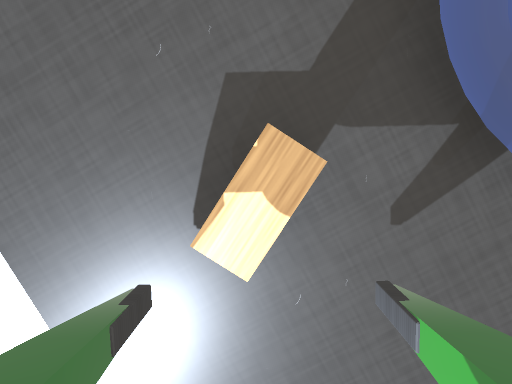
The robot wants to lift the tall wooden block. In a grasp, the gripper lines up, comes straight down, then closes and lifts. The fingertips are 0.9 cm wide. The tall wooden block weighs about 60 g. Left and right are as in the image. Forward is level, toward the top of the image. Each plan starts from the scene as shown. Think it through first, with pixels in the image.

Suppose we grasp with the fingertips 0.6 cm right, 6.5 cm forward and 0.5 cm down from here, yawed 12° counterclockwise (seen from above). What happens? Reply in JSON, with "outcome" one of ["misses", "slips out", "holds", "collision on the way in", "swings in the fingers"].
Open fingertips: [167, 183] and [386, 129]
Their height above the table: 3.7 cm
Way in: clear.
The fingers overlap it by 2.3 cm from their tips.
They meet a corner or a slope.
That's too steep for friction to hold.
Answer: {"outcome": "slips out"}

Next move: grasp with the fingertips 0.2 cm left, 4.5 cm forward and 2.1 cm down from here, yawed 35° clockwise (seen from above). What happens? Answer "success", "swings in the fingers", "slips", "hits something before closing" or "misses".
Open fingertips: [173, 140] and [340, 249]
Their height above the table: 2.2 cm
Way in: clear.
The fingers overlap it by 3.8 cm from their tips.
Width at the pads: 2.7 cm
Once gripped, the pads press on it head-on.
Weight: about 60 g
Center of mass: [258, 196], 0.1 cm horizontally from the middle of where it's gripped
The pads can hold that.
Answer: success

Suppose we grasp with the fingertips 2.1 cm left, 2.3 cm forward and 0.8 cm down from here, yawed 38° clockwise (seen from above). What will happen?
Open fingertips: [133, 178] and [306, 305]
Their height above the table: 3.5 cm
Way in: clear.
The fingers overlap it by 2.5 cm from their tips.
Width at the pads: 2.7 cm
Once gripped, the pads press on it head-on.
Weight: about 60 g
Center of mass: [258, 196], 2.9 cm horizontally from the middle of where it's gripped
The pads can hold that.
Answer: It's held firmly, and lifts cleanly.
